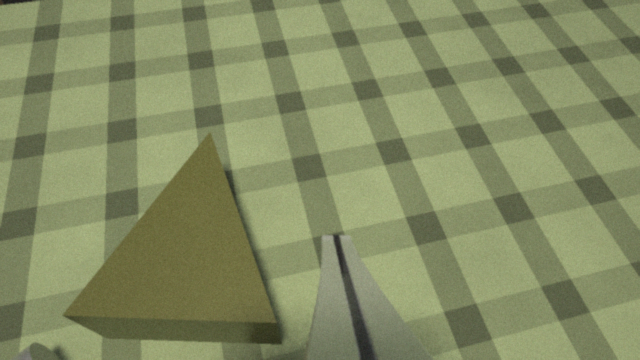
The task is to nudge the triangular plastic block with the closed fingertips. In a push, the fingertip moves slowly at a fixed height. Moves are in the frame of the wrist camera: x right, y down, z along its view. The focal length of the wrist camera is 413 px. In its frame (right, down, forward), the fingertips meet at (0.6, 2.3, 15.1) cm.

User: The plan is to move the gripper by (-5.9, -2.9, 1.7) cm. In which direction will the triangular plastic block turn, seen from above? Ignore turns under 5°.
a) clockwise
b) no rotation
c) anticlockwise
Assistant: c

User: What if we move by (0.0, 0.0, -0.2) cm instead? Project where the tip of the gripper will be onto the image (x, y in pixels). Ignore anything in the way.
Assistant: (335, 243)

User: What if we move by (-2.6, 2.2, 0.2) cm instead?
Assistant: (265, 300)

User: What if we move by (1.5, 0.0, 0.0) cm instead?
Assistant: (376, 241)
